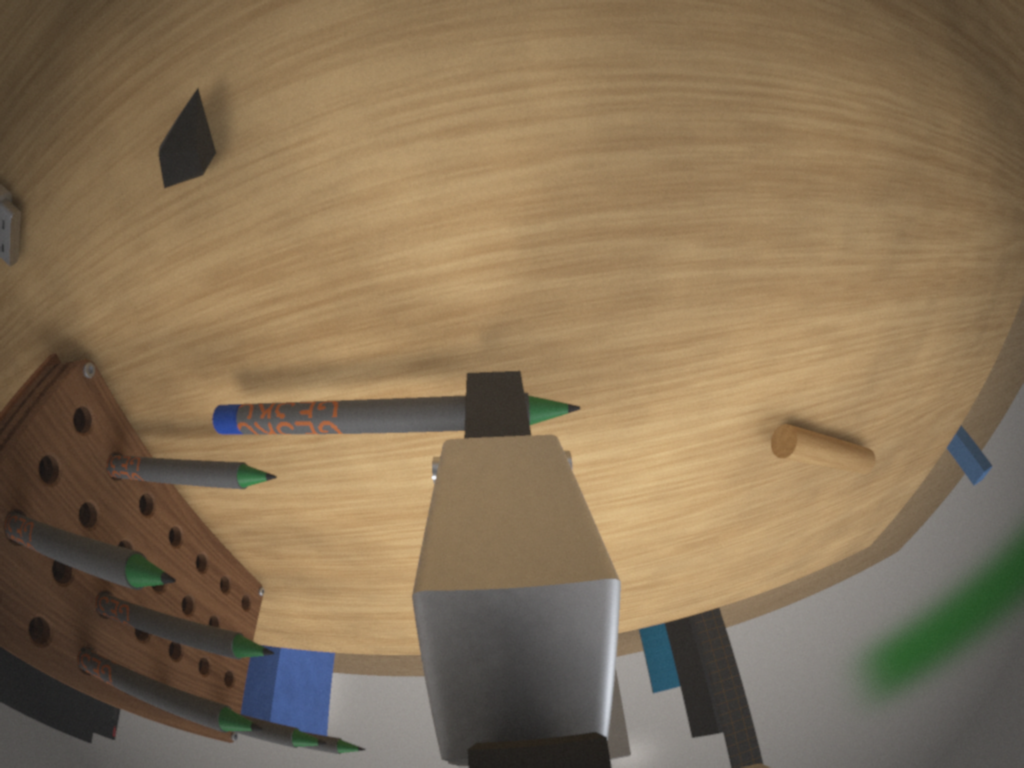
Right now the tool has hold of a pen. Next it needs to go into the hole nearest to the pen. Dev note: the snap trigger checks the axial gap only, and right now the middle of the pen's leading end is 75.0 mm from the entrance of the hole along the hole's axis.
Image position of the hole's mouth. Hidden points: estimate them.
(83, 420)

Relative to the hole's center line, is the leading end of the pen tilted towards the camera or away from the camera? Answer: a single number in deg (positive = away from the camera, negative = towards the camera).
3

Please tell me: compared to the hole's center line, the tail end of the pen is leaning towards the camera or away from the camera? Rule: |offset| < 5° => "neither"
neither

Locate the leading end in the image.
(219, 419)

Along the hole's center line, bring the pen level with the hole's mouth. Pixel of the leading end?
(96, 419)

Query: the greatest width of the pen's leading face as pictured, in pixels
24 px

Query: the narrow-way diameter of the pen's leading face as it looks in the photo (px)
14 px

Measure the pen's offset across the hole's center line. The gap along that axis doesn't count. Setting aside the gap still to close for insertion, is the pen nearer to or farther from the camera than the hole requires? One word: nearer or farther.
farther

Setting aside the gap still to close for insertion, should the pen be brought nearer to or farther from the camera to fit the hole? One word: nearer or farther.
nearer

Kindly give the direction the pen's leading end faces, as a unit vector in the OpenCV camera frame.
[-1.00, 0.04, 0.00]

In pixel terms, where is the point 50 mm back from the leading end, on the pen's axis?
(348, 416)

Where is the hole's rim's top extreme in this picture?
(83, 406)

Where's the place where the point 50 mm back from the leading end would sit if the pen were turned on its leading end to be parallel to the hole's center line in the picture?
(351, 416)

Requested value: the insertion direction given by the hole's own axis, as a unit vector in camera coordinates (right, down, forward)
[-1.00, 0.04, -0.06]

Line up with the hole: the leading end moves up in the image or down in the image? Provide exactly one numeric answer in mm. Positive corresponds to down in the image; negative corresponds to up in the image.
0

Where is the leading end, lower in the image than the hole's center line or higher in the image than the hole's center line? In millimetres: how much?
0 mm
